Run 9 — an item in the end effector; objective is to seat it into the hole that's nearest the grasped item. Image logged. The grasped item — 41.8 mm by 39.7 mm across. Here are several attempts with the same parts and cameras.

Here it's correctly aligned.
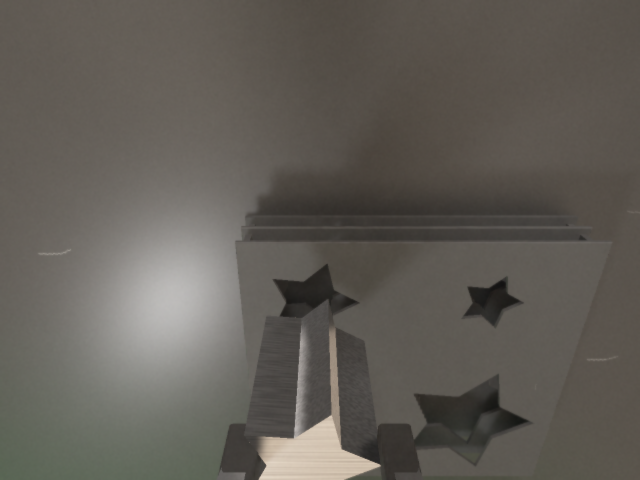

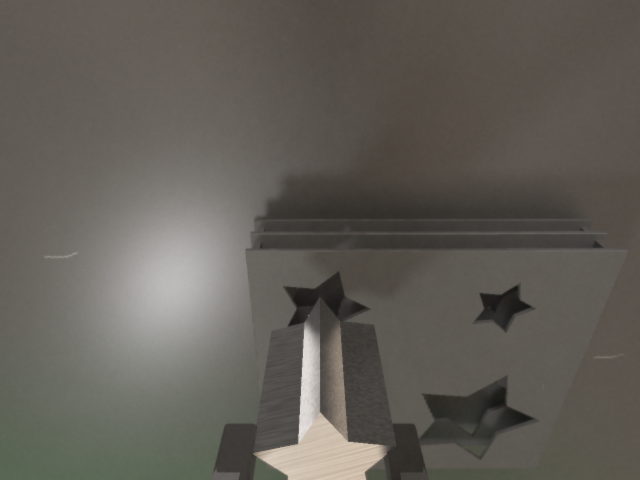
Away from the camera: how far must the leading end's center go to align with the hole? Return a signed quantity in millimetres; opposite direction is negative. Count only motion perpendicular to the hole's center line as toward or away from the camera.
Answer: +3.4

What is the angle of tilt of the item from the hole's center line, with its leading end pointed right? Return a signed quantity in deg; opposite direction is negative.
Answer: 0

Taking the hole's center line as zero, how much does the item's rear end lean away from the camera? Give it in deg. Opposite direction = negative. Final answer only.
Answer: -4
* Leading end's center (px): [323, 340]
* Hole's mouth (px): [323, 309]

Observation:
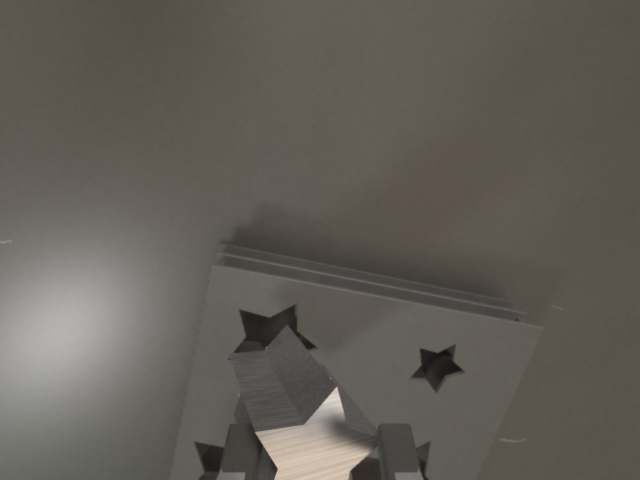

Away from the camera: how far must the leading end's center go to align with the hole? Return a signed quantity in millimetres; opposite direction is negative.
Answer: -2.5

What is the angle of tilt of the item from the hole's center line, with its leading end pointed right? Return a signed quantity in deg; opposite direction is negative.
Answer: -12

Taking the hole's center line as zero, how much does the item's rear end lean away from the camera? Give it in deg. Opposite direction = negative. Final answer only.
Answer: -10
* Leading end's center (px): [274, 375]
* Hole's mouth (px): [272, 341]

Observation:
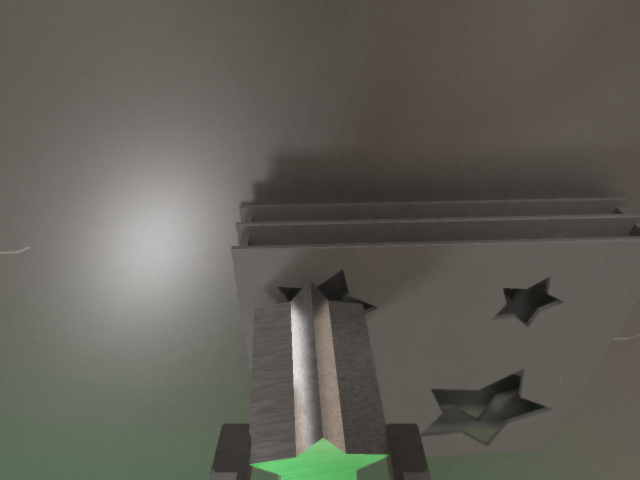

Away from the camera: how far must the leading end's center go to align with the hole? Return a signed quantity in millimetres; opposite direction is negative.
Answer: +0.9

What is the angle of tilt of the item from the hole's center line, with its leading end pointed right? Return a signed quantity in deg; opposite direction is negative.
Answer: -2

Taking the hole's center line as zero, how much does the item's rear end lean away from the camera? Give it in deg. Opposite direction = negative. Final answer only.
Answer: +6
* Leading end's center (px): [308, 316]
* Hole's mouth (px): [323, 309]
